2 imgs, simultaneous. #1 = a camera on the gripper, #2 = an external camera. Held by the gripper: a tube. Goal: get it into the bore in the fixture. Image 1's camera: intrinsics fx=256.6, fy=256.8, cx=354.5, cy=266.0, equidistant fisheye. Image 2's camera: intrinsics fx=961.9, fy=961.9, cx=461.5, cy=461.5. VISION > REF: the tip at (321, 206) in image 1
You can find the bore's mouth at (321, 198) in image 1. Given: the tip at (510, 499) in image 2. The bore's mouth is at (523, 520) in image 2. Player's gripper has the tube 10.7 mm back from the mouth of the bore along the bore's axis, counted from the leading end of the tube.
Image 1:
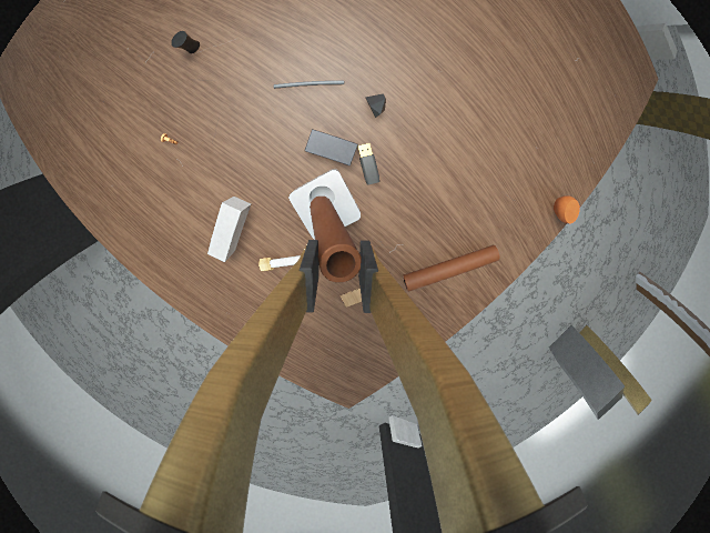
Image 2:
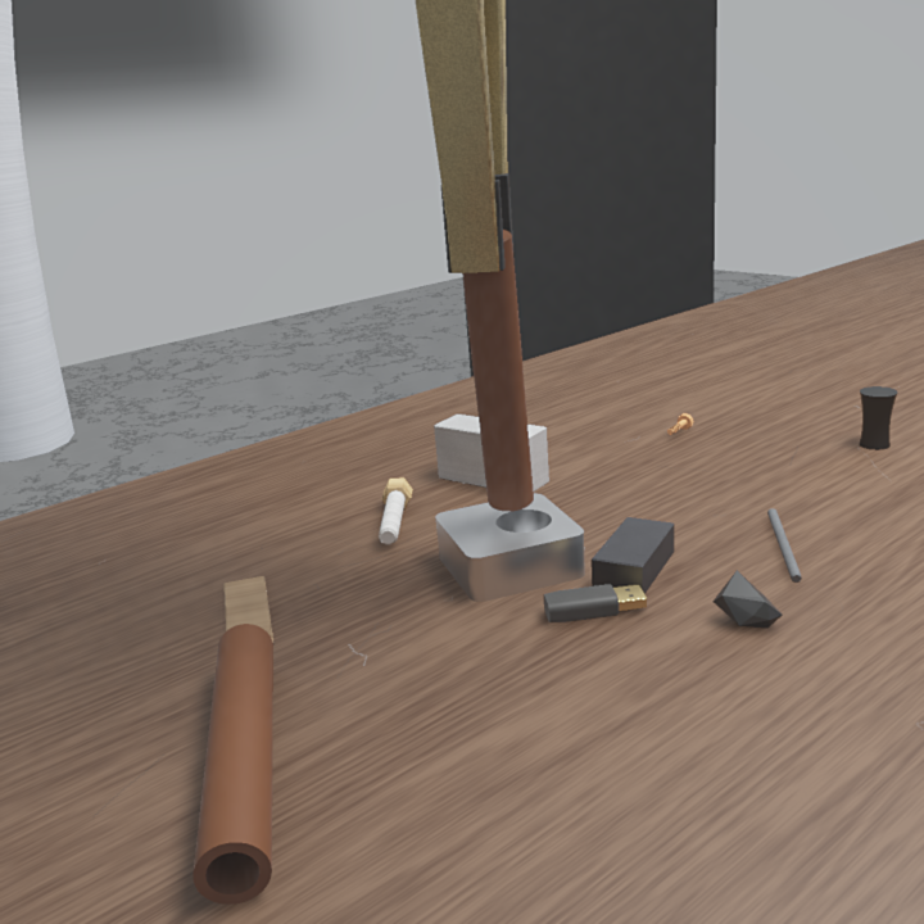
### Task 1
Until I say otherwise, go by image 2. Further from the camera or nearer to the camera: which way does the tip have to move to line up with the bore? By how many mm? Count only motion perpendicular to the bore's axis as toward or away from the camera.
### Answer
0.9 mm nearer
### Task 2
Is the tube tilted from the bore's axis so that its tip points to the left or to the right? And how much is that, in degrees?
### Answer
1° right
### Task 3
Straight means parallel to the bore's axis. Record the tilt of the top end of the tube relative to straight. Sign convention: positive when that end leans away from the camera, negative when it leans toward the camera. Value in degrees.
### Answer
-9°
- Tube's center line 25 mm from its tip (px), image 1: (323, 213)
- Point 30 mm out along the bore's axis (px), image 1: (319, 205)
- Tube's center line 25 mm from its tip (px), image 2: (506, 450)
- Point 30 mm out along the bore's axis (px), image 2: (519, 459)
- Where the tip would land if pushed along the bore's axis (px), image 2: (512, 520)
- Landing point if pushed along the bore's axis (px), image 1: (321, 204)
